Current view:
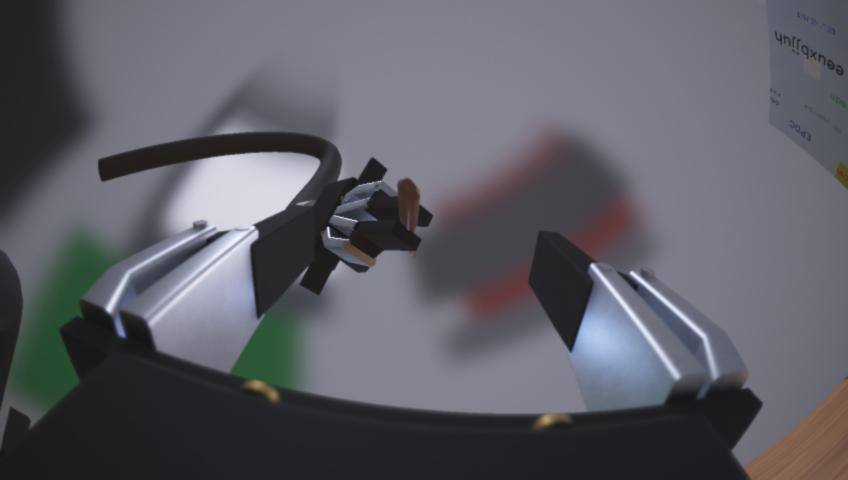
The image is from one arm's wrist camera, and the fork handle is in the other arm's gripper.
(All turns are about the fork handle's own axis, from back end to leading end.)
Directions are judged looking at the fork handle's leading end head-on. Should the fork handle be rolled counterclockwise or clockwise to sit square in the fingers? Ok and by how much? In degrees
Counterclockwise, 29.2 degrees
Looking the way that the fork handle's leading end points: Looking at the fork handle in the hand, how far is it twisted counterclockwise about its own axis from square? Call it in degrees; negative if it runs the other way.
29.2
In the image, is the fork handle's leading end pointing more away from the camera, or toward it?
Toward
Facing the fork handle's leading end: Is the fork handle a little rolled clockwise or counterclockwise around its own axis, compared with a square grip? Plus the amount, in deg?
Clockwise, 29.2 degrees
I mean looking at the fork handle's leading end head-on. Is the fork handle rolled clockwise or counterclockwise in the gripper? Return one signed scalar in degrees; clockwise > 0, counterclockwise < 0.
29.2
